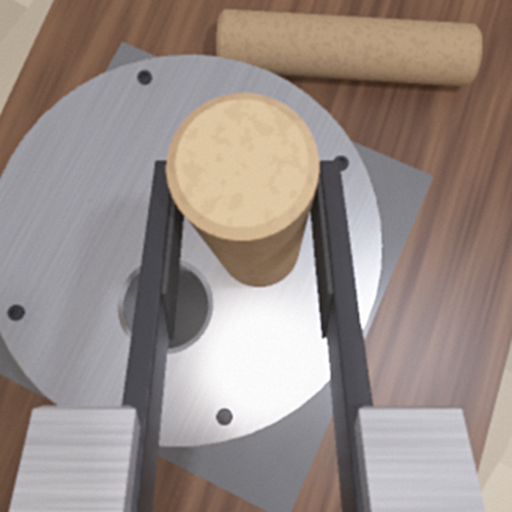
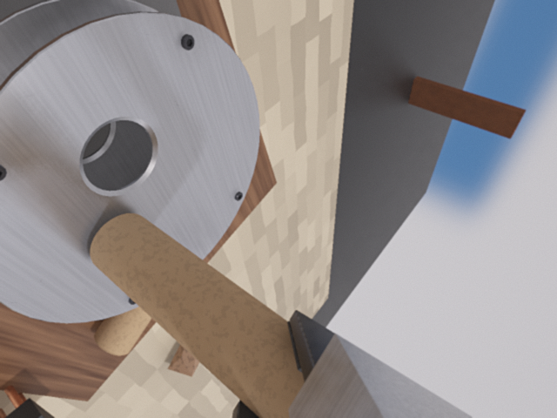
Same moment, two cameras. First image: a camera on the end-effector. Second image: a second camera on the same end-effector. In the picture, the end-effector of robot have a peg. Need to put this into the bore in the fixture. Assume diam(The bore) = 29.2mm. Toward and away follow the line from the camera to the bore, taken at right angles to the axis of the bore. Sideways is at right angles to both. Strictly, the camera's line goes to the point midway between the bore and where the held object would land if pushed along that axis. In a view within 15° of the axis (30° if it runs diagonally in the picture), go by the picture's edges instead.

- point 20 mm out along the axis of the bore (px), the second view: [154, 179]
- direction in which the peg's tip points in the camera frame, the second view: [-0.77, -0.42, 0.47]
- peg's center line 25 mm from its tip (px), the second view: [155, 269]
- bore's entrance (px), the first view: [165, 305]

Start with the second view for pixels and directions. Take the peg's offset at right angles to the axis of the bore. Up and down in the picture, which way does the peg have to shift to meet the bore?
Up

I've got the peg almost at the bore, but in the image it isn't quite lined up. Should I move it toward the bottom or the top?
top
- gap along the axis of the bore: 1.6 mm
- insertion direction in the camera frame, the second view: [-0.77, -0.45, 0.45]
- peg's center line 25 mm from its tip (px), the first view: [257, 237]

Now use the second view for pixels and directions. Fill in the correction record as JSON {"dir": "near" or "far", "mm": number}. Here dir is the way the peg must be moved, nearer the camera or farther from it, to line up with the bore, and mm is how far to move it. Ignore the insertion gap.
{"dir": "near", "mm": 26.4}

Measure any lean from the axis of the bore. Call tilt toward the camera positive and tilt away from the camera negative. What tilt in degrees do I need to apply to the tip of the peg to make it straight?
+2°

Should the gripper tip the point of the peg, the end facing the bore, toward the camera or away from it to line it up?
Toward the camera
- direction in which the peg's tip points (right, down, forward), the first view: [0.05, 0.21, 0.98]

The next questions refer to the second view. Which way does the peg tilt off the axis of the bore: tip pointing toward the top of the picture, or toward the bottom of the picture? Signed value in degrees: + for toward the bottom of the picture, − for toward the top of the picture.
1

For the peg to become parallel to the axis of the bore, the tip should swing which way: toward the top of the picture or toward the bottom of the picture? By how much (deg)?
1° up
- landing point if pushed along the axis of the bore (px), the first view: [259, 248]
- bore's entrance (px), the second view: [122, 157]
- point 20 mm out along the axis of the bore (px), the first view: [156, 299]
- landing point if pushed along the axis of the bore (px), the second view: [117, 238]
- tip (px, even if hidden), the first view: [259, 248]
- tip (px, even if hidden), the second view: [119, 240]

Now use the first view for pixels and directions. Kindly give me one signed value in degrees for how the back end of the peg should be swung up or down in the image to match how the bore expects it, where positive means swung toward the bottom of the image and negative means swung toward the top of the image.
-2°

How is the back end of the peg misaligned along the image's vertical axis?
Tilted down
